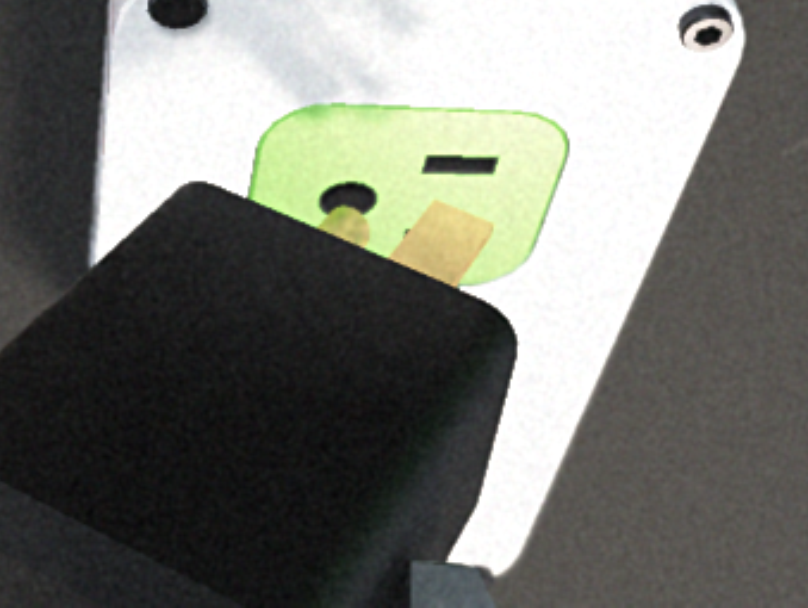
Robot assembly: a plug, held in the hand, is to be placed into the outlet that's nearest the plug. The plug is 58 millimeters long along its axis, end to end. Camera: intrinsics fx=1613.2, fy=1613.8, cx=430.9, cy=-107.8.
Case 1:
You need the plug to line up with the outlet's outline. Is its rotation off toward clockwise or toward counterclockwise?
It's off toward counterclockwise.
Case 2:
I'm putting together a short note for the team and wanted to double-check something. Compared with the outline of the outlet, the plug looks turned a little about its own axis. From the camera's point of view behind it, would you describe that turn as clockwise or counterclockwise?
Counterclockwise
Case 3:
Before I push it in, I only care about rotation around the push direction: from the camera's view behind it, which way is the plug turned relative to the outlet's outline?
Counterclockwise
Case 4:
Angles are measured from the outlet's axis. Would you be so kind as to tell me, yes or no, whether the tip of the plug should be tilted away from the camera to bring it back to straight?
No
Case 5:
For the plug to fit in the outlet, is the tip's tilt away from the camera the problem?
Yes
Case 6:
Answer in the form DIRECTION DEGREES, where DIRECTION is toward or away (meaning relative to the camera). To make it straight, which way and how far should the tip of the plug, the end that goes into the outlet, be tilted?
toward 24
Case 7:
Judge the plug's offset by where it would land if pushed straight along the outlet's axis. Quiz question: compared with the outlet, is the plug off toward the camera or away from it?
Toward it
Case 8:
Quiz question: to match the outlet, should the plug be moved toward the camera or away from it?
Away from it
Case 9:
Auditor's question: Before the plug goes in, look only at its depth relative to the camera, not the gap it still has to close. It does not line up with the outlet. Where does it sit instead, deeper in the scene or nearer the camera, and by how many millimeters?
Nearer the camera, 8.5 mm
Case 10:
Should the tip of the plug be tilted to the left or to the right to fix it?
The tip should be tilted to the left.
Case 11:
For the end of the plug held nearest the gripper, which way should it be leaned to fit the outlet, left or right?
right
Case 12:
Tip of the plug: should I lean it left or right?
Left.
